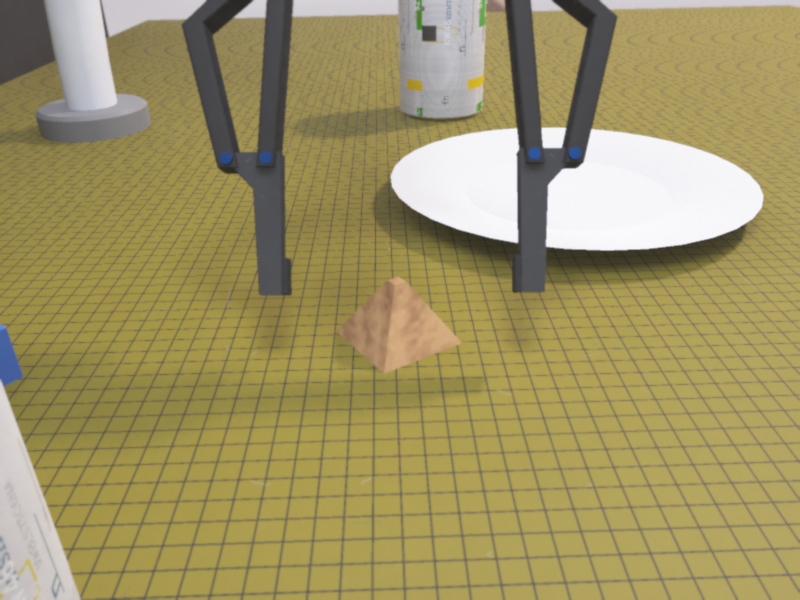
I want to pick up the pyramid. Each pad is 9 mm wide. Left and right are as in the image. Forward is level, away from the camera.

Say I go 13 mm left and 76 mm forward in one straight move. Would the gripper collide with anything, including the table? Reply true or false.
false
